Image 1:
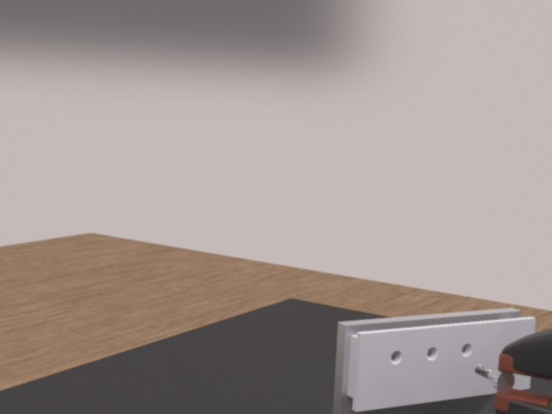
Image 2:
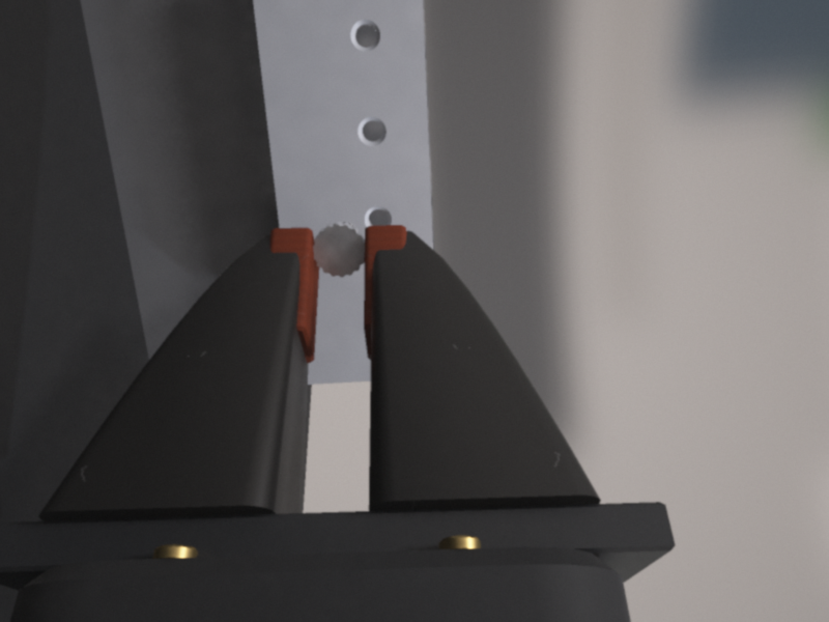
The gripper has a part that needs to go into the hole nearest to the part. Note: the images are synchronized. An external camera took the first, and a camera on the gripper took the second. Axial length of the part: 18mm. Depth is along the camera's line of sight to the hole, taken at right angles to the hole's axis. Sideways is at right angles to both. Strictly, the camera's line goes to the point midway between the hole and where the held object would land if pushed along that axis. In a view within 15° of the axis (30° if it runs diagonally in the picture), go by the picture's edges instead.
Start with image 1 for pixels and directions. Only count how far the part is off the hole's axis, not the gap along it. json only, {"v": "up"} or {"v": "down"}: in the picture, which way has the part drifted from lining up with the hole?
{"v": "down"}
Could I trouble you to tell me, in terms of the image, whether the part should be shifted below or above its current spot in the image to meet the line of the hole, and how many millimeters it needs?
Above, 5.4 mm
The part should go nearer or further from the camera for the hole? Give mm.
Nearer, 3.1 mm.
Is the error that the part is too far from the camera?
Yes
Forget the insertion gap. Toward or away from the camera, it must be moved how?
Toward the camera
